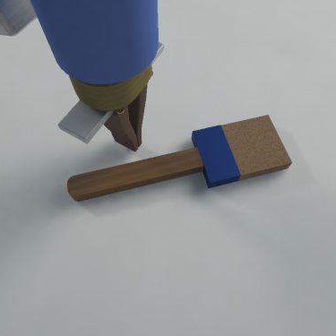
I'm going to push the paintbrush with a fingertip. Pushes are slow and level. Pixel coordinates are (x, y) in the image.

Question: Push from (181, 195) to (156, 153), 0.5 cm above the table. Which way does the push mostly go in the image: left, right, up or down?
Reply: up

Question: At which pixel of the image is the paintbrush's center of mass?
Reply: (200, 159)

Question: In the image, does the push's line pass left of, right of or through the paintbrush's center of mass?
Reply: Left of it

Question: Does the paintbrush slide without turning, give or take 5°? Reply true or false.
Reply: false
